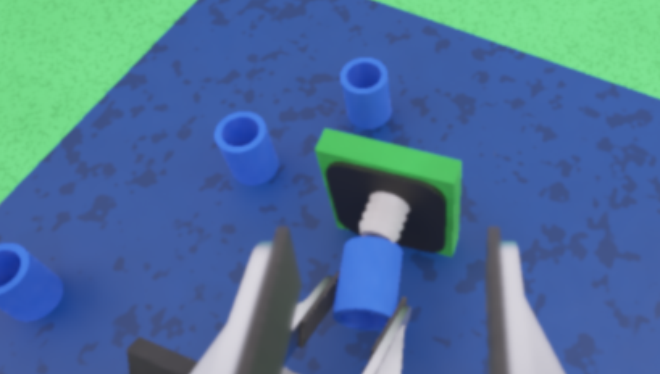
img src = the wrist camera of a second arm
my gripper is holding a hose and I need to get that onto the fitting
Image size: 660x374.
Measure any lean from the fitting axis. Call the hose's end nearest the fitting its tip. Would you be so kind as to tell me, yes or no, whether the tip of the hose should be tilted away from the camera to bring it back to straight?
No
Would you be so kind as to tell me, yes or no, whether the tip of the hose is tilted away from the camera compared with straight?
Yes
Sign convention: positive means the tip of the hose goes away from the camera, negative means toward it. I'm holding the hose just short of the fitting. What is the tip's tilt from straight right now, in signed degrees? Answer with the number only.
3.3
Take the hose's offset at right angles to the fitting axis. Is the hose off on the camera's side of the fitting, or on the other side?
the other side
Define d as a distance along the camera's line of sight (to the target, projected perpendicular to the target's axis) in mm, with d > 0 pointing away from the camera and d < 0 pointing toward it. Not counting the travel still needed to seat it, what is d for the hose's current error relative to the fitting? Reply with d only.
2.4
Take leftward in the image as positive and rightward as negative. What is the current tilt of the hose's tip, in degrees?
11.4°
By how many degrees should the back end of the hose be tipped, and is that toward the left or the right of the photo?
11.4°, toward the left.
